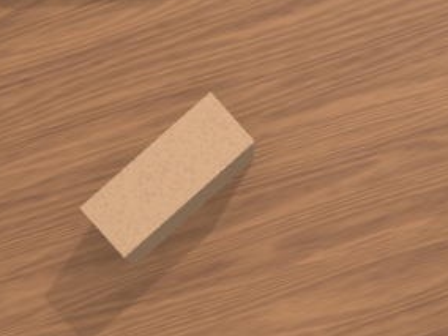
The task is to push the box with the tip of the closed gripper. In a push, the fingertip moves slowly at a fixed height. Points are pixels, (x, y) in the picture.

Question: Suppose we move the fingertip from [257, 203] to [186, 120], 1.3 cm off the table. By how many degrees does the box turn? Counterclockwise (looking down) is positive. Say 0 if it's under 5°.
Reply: 45
